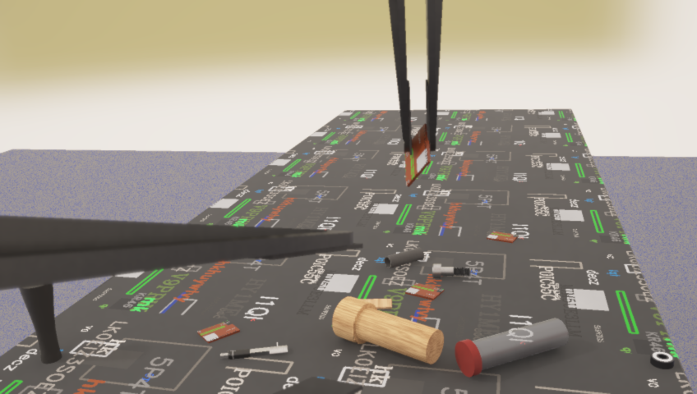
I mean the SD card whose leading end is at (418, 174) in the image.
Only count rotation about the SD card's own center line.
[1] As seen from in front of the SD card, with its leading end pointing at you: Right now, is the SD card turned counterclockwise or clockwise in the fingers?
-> clockwise
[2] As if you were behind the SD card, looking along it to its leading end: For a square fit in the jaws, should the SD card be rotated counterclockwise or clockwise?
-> clockwise
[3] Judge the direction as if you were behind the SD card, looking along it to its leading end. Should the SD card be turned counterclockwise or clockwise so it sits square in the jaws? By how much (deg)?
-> clockwise, 31.7°
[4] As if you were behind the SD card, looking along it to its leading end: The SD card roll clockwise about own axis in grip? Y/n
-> no
